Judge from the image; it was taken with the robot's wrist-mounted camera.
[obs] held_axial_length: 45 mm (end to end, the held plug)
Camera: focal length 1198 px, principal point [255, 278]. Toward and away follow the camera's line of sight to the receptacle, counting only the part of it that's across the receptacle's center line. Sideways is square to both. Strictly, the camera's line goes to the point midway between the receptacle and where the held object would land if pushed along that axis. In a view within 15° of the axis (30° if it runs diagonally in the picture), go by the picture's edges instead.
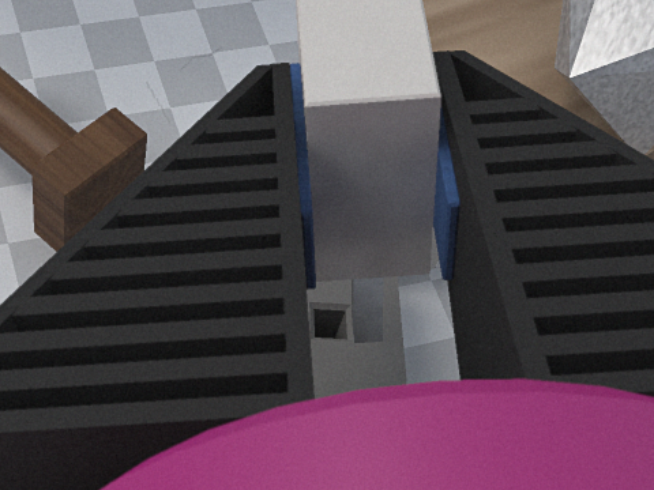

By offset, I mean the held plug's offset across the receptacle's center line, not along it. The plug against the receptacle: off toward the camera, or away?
toward the camera
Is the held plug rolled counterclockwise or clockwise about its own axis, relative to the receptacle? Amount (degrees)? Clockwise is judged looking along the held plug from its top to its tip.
Counterclockwise, 1 degree
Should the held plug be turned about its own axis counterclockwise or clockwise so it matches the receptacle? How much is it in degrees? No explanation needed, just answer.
Clockwise, 1 degree
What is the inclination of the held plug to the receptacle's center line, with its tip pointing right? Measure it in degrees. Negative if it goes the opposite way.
14
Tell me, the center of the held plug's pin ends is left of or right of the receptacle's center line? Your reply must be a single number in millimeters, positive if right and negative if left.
5
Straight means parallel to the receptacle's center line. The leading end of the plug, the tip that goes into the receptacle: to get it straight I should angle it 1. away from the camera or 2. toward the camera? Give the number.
1
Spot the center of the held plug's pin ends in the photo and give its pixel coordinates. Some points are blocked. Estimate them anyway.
[363, 294]
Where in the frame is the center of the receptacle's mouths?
[329, 285]
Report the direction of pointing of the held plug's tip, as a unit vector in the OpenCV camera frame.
[0.07, 0.64, 0.76]
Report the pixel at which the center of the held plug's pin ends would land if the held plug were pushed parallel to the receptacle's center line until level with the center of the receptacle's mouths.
[343, 343]
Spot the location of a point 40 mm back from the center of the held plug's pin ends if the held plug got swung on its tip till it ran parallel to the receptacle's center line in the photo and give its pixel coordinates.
[444, 97]
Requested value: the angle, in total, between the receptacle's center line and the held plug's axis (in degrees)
14 degrees
